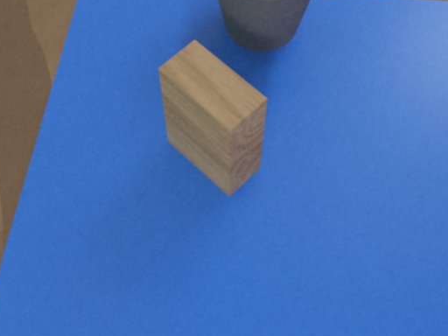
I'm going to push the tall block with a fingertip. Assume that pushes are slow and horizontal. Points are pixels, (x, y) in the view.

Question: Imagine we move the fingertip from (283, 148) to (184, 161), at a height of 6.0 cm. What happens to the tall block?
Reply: It slides, and turns clockwise by about 35° (seen from above).

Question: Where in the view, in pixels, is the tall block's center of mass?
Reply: (212, 121)
